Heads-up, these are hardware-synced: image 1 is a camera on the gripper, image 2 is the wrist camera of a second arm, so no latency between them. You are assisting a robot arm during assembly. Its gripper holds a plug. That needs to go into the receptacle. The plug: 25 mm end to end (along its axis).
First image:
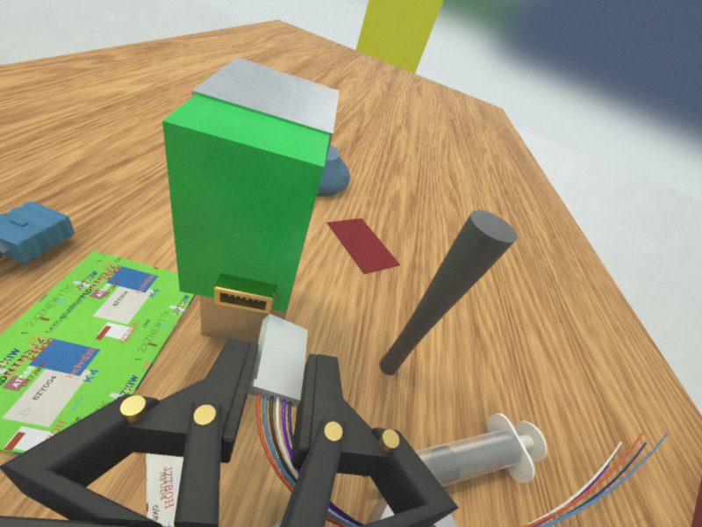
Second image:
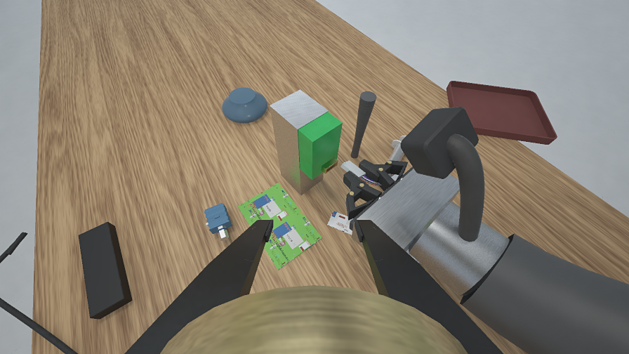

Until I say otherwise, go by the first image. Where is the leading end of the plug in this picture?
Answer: (285, 324)
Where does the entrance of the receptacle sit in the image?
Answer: (243, 301)
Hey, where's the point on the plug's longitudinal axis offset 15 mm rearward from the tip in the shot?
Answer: (279, 364)
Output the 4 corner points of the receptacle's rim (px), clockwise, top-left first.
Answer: (219, 292), (266, 301), (265, 310), (219, 301)
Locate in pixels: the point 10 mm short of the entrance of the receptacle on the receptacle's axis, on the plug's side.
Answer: (234, 325)
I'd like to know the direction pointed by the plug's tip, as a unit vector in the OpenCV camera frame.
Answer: [-0.02, -0.69, 0.72]
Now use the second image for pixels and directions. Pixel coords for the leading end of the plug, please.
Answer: (344, 163)
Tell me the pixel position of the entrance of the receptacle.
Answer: (331, 167)
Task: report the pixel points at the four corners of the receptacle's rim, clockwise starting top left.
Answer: (326, 169), (336, 162), (336, 165), (326, 172)
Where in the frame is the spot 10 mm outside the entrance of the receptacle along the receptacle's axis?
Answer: (338, 172)
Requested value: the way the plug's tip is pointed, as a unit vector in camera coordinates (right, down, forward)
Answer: [-0.69, -0.60, 0.40]
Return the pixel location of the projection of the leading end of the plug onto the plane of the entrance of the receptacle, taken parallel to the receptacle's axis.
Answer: (341, 160)
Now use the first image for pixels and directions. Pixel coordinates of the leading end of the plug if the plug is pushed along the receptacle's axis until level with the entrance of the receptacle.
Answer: (288, 312)
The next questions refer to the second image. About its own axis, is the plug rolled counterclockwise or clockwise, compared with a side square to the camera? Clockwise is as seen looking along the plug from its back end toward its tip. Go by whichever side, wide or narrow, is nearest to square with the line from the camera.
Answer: Counterclockwise
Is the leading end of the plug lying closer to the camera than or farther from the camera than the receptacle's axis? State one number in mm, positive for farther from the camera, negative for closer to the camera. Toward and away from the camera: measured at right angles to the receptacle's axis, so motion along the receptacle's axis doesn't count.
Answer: +9.1
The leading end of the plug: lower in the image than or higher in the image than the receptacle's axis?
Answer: Higher
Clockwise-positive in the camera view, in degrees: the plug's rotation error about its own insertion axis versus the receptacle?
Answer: 23°
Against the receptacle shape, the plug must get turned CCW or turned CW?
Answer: CCW
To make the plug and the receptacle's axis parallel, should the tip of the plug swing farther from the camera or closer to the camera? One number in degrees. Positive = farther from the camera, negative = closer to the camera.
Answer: +1
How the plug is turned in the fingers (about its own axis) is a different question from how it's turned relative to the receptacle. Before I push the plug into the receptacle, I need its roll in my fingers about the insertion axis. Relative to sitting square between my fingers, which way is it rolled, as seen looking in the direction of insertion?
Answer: Clockwise
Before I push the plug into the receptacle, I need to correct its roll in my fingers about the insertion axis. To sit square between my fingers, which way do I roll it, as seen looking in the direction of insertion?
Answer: Counterclockwise
